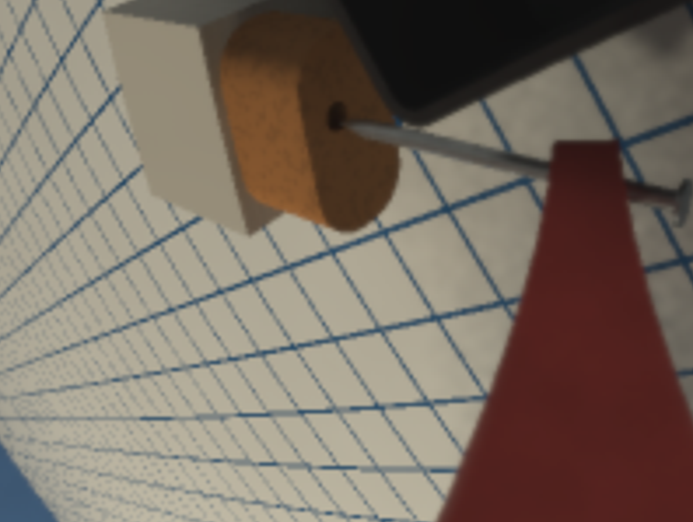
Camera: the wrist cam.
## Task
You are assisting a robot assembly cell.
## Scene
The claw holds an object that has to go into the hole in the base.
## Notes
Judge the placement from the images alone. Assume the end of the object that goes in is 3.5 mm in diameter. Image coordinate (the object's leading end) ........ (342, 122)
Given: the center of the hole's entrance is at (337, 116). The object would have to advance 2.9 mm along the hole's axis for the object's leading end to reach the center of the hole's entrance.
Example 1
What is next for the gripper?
Swing the object's rear end 7.4° nearer to the camera, pivoting on its tip. Shift the object 1.4 mm further from the camera. Then guide it straight in.
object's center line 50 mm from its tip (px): (598, 183)
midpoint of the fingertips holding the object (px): (587, 172)
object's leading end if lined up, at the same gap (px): (348, 119)
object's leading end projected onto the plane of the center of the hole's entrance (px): (331, 119)
